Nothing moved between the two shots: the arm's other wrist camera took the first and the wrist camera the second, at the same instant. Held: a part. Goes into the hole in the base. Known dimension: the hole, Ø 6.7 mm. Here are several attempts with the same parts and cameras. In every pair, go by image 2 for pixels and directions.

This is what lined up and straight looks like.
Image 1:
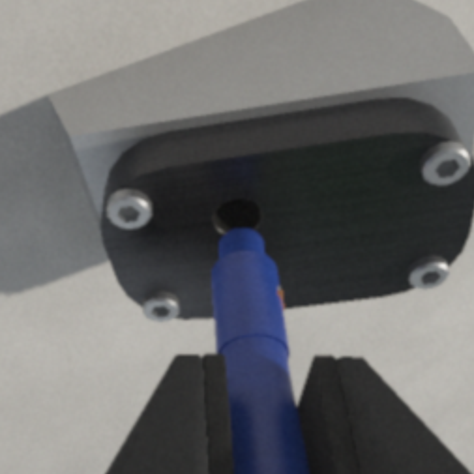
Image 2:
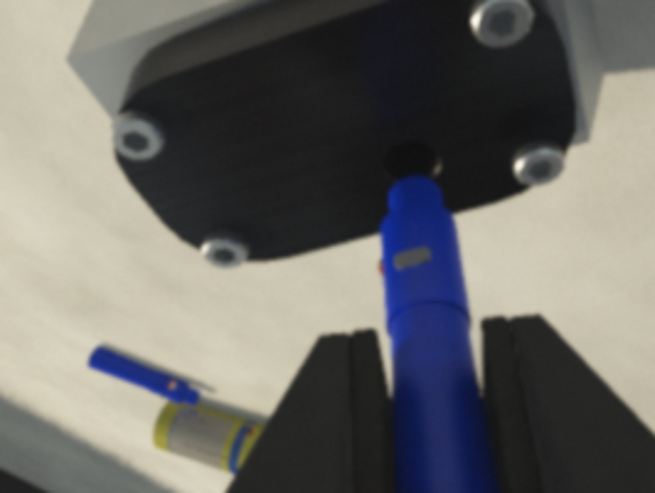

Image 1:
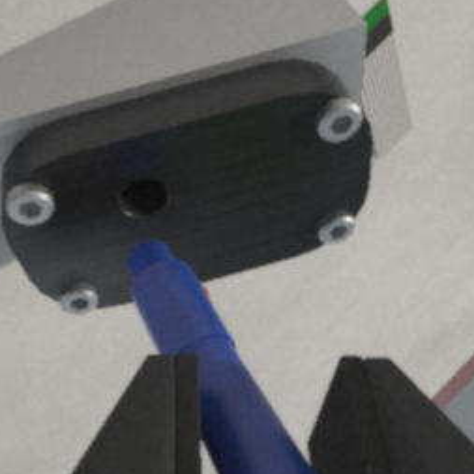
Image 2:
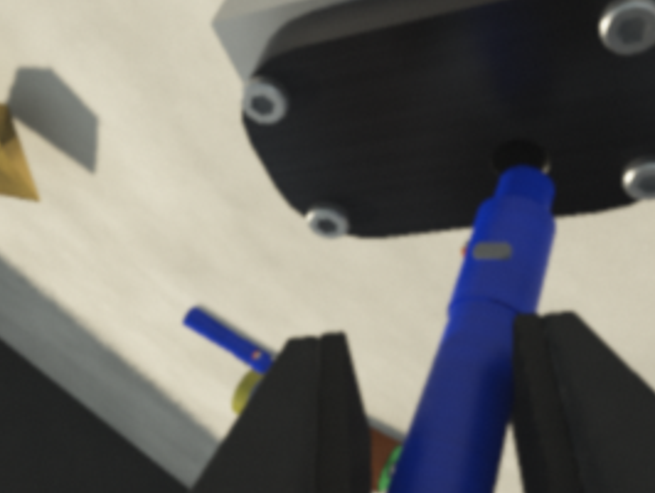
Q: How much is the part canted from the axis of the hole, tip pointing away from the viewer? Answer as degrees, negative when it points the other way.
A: -4.7
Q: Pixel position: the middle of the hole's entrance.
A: (519, 161)
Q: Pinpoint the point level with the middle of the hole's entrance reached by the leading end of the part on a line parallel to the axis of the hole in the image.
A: (528, 140)
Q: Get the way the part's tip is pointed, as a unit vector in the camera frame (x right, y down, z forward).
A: [0.34, -0.74, 0.58]

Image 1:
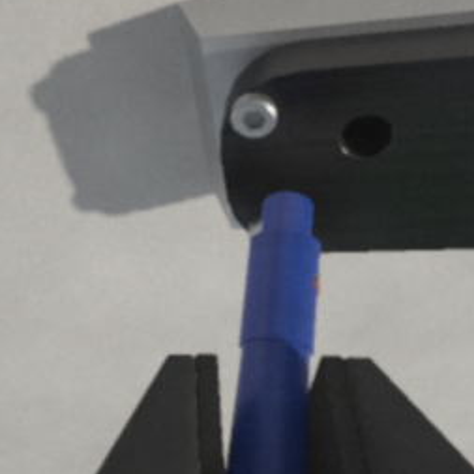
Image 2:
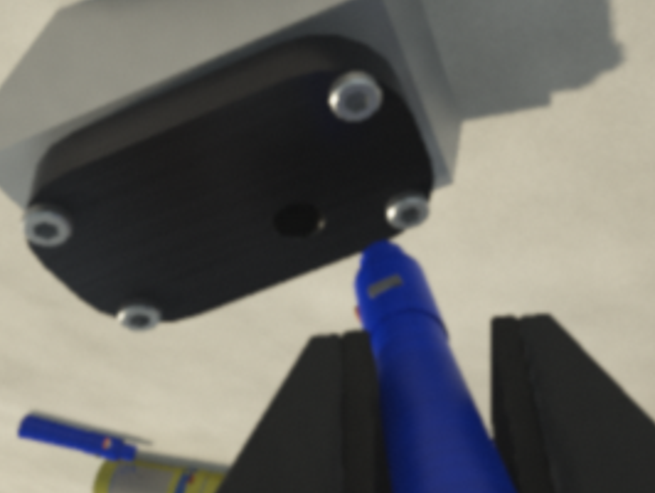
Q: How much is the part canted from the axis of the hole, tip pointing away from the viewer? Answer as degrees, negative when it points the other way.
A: 21.1
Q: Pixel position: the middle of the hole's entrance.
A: (298, 221)
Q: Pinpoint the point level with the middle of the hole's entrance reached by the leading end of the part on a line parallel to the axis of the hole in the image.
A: (365, 193)
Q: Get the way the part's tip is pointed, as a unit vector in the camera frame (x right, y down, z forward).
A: [-0.11, -0.38, 0.92]
